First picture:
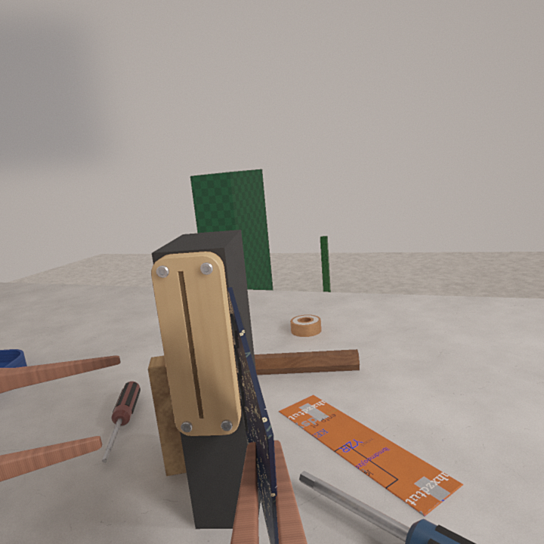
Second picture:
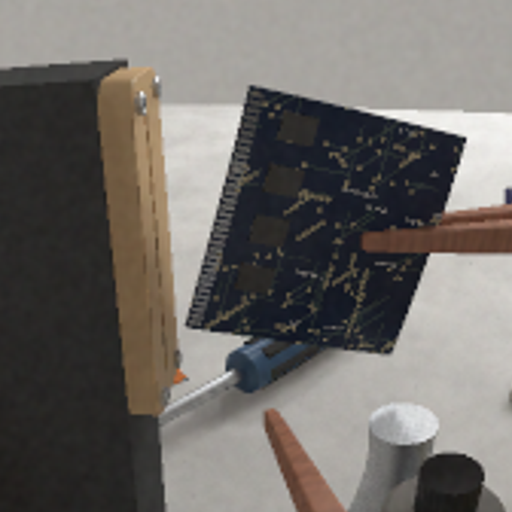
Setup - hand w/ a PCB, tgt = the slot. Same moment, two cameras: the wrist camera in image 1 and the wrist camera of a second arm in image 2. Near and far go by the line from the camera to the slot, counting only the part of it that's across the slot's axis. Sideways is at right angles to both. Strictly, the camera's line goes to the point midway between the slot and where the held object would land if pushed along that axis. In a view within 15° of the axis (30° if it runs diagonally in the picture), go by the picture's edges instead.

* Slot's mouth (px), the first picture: (191,348)
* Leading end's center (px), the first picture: (237,357)
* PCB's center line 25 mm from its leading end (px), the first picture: (249,405)
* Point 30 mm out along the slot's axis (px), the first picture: (170,383)
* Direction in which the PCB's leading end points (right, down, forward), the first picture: [-0.23, -0.50, 0.83]
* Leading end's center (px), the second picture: (217,211)
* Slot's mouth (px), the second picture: (157,244)
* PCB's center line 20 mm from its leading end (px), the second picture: (288,225)
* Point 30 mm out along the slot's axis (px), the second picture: (285,243)
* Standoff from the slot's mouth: 12 mm
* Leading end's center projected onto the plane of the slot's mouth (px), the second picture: (172,212)
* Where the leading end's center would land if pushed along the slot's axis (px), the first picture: (241,345)
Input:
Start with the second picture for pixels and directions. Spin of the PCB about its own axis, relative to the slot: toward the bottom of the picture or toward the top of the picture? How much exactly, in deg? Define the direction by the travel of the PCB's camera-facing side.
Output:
1° up
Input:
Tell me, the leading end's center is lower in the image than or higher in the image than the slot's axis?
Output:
Higher
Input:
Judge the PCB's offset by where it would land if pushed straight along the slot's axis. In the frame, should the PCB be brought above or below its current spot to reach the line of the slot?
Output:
Below
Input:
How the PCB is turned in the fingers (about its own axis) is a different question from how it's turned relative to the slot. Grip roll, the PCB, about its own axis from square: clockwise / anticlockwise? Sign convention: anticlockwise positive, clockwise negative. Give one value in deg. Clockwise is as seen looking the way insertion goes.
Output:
-1
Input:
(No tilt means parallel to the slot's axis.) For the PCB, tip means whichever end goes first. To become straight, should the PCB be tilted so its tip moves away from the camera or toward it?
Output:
It should be tilted so its tip moves away from the camera.
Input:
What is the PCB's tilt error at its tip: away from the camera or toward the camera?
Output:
The tip is off by 22° toward the camera.
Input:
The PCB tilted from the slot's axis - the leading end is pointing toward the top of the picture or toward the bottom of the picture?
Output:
Up
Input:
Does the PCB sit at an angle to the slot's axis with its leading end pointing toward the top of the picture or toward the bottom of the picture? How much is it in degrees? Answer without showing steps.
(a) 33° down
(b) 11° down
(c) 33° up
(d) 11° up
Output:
d
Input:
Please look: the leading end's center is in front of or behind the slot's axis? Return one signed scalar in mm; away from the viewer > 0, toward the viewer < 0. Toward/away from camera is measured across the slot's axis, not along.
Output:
21
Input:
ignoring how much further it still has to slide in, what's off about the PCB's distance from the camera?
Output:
it's too far
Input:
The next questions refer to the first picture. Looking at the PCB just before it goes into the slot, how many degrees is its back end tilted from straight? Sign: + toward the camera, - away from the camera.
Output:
-8°
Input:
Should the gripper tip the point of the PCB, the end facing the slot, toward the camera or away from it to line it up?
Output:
Away from it
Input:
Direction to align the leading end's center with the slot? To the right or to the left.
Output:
Left
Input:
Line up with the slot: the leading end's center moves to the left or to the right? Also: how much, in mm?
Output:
19 mm left
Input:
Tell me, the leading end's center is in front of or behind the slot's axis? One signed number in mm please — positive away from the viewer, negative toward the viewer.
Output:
-11
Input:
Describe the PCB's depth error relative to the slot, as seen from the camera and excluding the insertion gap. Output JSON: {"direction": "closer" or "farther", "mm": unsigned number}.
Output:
{"direction": "closer", "mm": 11}
